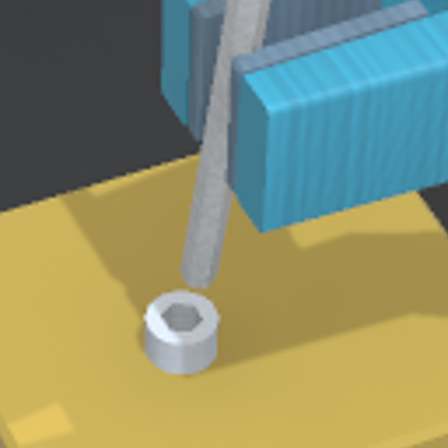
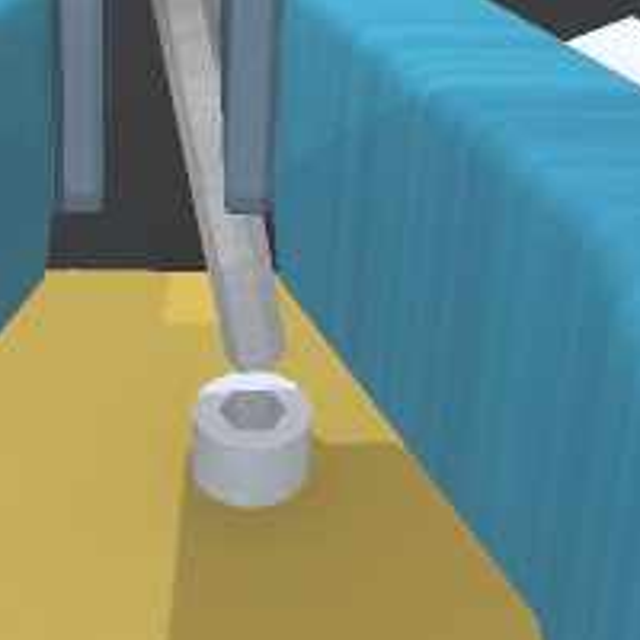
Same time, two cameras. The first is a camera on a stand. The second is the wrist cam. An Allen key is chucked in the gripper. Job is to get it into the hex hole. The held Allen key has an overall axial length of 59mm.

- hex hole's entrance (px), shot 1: [181, 317]
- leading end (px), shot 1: [198, 275]
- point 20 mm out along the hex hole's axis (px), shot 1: [184, 189]
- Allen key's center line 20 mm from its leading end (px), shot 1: [217, 169]
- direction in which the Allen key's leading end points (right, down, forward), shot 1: [-0.01, 0.58, 0.81]
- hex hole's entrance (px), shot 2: [252, 409]
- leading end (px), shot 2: [257, 356]
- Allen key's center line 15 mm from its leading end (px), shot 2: [220, 167]
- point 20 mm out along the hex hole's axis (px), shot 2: [264, 161]
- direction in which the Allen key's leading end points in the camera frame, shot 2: [0.13, 0.89, 0.44]
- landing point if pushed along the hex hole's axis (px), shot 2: [254, 428]
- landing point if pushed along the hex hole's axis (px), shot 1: [197, 312]
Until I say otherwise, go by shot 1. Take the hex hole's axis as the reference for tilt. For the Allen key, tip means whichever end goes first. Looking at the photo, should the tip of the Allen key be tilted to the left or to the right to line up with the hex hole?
To the right.
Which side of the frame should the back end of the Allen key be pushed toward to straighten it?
Left
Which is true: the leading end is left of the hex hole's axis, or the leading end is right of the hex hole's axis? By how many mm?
1.7 mm right
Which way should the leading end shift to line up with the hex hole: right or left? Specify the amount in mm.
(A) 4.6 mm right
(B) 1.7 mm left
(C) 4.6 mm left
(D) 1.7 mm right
B
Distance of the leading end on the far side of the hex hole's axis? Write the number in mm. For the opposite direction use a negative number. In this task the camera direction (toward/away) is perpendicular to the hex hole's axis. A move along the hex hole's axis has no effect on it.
+0.9
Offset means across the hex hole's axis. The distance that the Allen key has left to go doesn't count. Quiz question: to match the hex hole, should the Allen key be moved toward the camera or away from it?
Toward it
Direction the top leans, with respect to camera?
Toward the camera.
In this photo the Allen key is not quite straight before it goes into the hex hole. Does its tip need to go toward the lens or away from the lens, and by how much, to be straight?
Toward the lens, 10°
